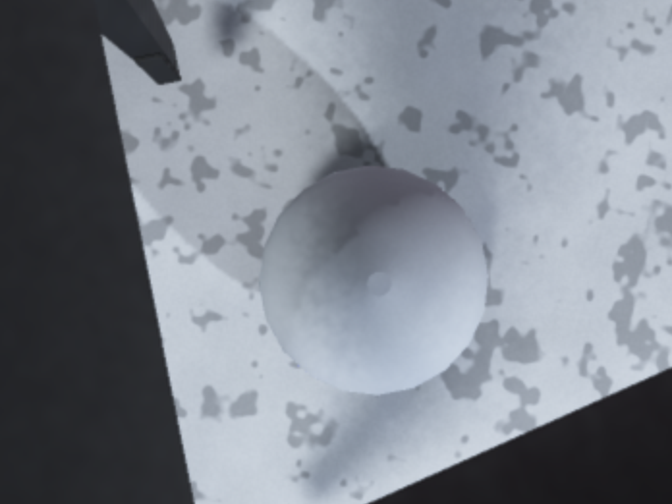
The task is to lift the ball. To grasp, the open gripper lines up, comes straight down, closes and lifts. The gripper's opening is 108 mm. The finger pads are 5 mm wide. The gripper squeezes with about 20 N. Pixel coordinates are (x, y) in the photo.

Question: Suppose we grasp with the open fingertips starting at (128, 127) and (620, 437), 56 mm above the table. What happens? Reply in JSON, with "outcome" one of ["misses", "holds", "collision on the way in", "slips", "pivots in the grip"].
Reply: {"outcome": "misses"}
